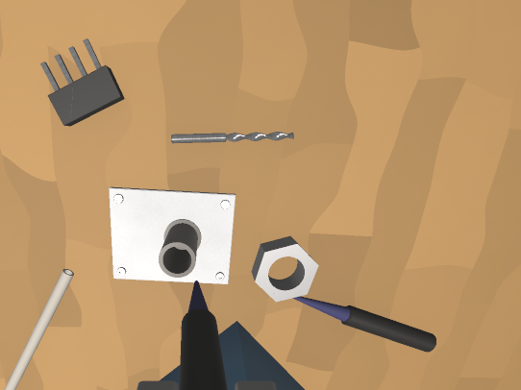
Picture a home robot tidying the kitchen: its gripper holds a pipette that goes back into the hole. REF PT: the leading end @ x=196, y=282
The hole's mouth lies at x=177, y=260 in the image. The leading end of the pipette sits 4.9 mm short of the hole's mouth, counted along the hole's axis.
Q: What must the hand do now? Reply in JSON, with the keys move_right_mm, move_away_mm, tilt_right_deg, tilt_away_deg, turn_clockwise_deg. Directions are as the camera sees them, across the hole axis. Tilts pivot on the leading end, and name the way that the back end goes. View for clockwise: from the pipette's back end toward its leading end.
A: {"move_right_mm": -10.6, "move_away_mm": -7.7, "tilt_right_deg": -3, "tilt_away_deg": 1, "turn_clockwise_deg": 0}
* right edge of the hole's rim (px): x=191, y=262
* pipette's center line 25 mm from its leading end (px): x=198, y=306
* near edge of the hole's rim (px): x=179, y=246
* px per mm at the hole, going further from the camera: 2.0
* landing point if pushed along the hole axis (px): x=196, y=278
